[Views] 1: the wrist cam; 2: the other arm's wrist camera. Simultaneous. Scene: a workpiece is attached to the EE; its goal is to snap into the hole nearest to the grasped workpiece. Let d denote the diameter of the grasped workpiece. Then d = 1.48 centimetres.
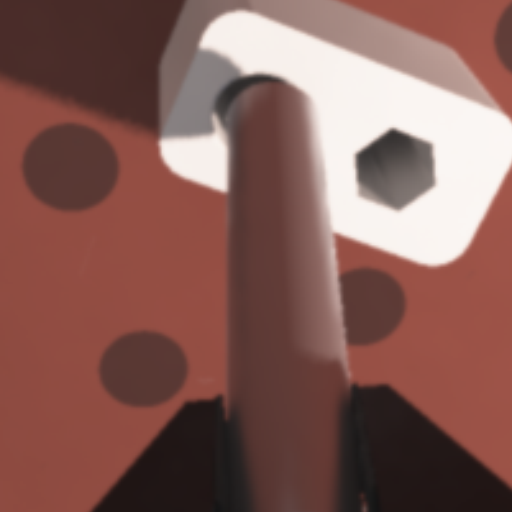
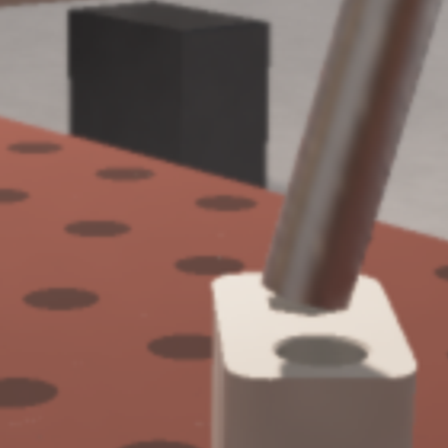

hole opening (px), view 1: (258, 118)
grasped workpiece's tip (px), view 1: (273, 121)
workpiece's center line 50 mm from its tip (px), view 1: (286, 350)
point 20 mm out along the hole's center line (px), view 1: (269, 162)
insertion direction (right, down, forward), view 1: [-0.12, -0.36, 0.92]
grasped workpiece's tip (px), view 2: (304, 294)
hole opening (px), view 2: (322, 349)
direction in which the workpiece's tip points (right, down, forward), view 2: [-0.28, 0.92, 0.27]
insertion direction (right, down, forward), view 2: [-0.02, 0.94, 0.35]
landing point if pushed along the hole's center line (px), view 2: (303, 349)
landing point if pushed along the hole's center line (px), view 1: (268, 102)
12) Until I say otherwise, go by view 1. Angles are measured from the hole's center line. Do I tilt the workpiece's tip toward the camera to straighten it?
No.
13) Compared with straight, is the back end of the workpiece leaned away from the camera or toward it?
Away from the camera
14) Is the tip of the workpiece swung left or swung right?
It's swung right.
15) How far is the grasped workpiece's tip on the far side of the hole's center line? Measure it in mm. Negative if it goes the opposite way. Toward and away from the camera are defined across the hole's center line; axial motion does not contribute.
-2
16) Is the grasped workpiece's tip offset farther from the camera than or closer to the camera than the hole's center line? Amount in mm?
closer, 2 mm
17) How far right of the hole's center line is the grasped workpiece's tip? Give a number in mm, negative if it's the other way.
2
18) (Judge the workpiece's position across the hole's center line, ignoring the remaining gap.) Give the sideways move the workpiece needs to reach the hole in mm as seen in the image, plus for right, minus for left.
-2 mm
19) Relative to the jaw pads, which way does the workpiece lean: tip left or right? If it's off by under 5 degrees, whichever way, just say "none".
none
